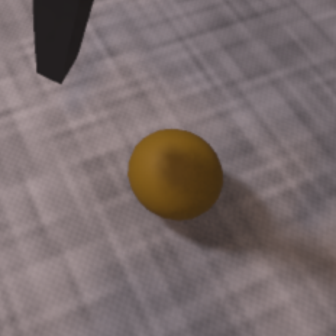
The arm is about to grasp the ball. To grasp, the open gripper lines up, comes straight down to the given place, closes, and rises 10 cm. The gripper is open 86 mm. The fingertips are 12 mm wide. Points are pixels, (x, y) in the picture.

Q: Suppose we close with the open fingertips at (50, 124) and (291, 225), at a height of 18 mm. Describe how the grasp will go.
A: It's held firmly, and lifts cleanly.
